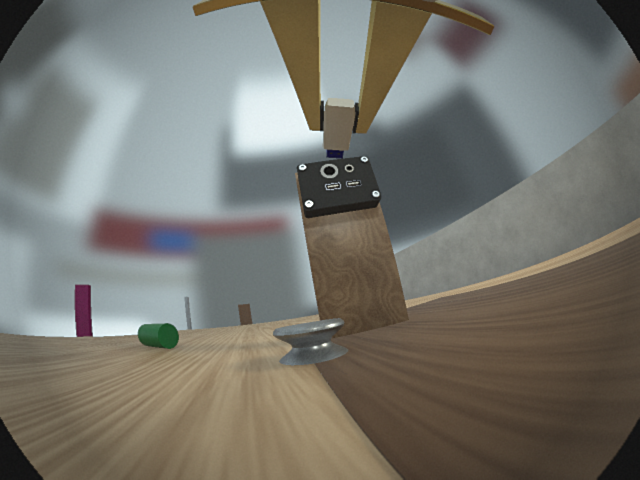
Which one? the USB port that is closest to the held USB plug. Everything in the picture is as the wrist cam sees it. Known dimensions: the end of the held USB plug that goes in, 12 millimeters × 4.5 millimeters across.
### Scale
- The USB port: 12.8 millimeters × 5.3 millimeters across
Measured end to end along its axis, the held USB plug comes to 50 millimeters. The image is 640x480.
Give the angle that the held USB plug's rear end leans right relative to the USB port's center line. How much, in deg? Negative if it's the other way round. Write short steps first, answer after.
Leading end at x=334, y=155
50 mm back along its center line: x=340, y=102
If it were straight, that would be at x=338, y=102
The difference has a component of 1.9 px right
At about 1.8 px/mm, that's 1.9 / 1.8 = 1.1 mm
Its rear end leans asin(1.1 / 50) = 1° that way, so its leading end points left
Final answer: 1

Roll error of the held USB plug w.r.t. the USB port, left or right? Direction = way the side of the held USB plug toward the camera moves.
Left

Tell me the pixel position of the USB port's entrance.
x=333, y=186

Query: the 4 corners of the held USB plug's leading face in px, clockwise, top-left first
x=326, y=153, x=342, y=154, x=342, y=158, x=326, y=157

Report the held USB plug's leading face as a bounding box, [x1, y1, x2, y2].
[326, 153, 342, 158]

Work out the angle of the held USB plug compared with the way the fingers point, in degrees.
2 degrees

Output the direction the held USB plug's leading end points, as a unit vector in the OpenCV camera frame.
[-0.02, 0.30, 0.95]

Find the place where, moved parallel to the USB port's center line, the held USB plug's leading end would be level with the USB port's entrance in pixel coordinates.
x=331, y=186
